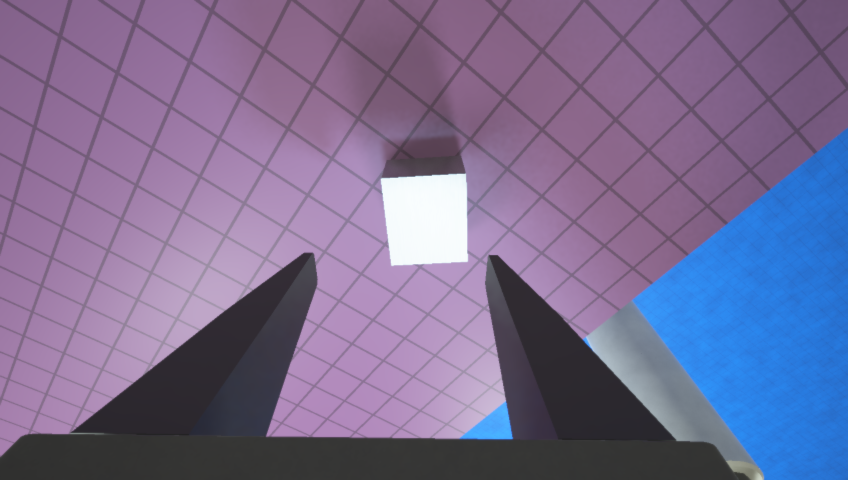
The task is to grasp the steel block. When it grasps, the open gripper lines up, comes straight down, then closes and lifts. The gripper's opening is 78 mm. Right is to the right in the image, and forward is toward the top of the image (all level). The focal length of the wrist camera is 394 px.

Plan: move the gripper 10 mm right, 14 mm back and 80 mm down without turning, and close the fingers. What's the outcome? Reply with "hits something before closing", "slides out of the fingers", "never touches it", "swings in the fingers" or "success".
success
